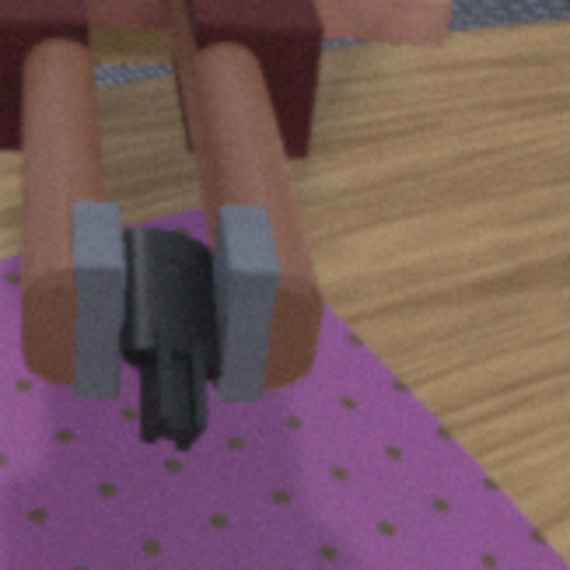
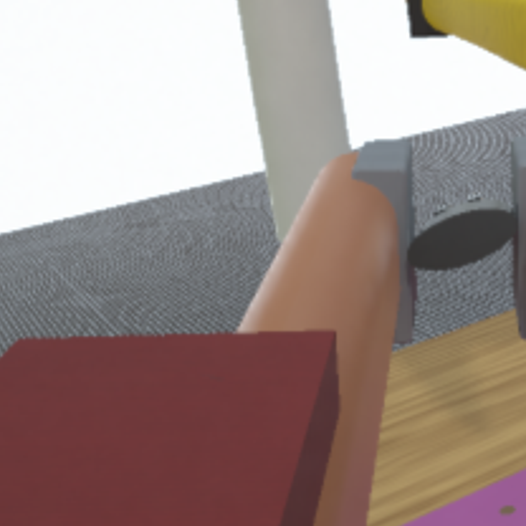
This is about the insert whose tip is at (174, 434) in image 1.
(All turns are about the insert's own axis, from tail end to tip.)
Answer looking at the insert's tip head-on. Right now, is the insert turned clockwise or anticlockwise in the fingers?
clockwise

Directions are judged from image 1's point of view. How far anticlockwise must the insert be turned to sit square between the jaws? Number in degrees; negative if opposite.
18

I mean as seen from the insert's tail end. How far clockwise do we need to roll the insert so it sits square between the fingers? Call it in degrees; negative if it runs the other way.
18
